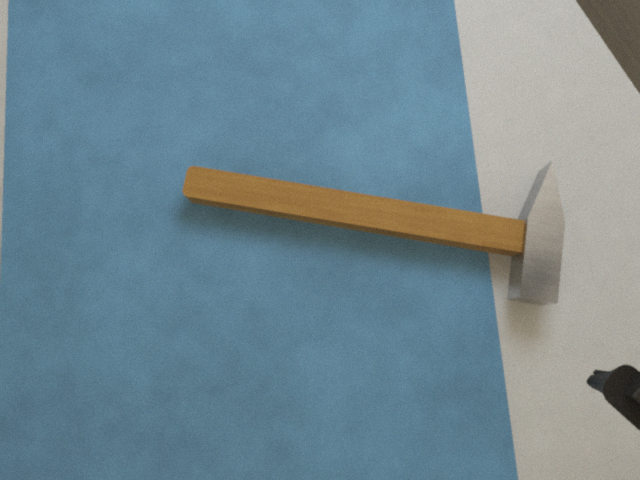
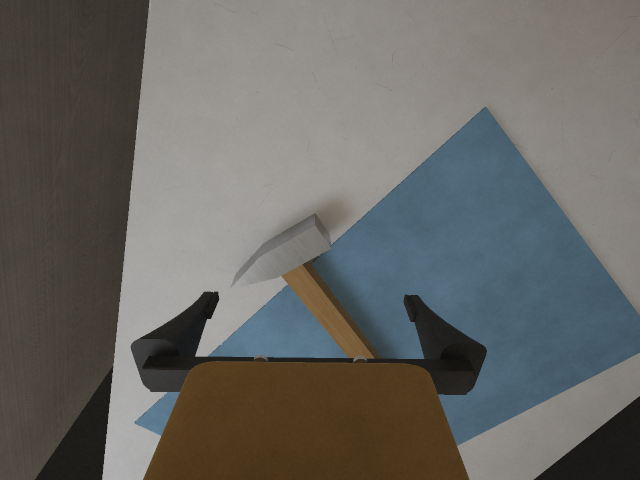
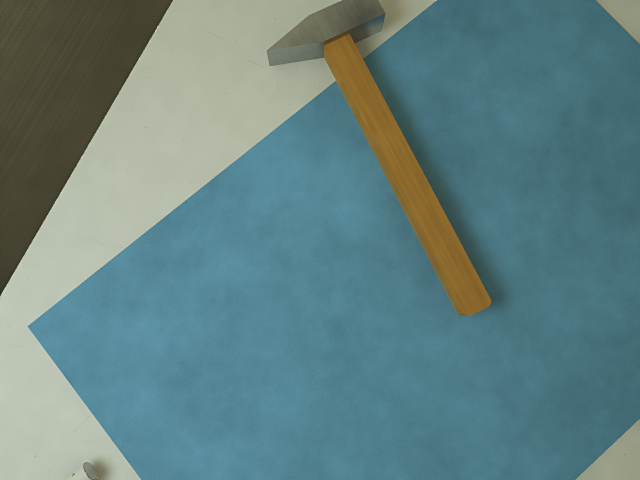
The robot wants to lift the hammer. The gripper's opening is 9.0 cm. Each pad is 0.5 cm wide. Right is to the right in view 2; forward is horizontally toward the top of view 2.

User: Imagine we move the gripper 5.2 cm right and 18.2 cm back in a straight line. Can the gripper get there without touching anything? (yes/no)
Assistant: yes
